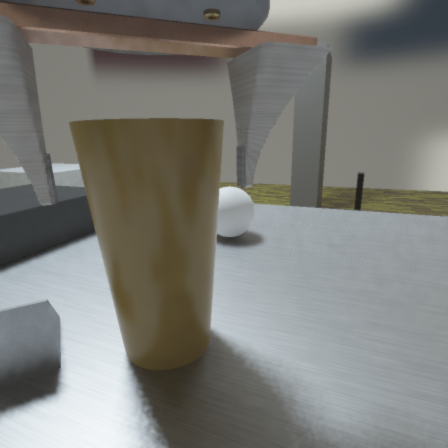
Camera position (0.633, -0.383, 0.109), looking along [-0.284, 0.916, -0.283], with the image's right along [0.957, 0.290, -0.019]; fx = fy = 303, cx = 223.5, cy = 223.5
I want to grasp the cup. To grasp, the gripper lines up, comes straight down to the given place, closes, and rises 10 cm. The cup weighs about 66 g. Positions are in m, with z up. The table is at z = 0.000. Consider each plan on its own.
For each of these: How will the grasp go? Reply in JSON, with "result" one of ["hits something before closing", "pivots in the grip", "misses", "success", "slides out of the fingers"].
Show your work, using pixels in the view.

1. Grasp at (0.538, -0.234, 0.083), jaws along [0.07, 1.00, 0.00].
Open fingertips: (95, 195) and (170, 176)
Their height above the table: 0.083 m
Way in: a finger hits the cup at (80, 123).
Answer: {"result": "hits something before closing"}

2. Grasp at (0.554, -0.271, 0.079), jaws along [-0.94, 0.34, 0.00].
Open fingertips: (86, 198) and (182, 217)
Their height above the table: 0.079 m
Way in: clear.
The fingers overlap it by 0.036 m from their tips.
Width at the pads: 0.061 m
Once gripped, the pads press on it about 5° from head-on.
Weight: about 66 g
Center of mass: (160, 244), 0.017 m horizontally from the middle of where it's gripped
The pads can hold that.
Answer: {"result": "success"}

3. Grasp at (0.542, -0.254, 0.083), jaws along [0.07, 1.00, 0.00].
Open fingertips: (72, 204) and (163, 180)
Their height above the table: 0.083 m
Way in: clear.
The fingers overlap it by 0.031 m from their tips.
Width at the pads: 0.060 m
Once gripped, the pads press on it about 5° from head-on.
Weight: about 66 g
Center of mass: (160, 244), 0.017 m horizontally from the middle of where it's gripped
The pads can hold that.
Answer: {"result": "success"}
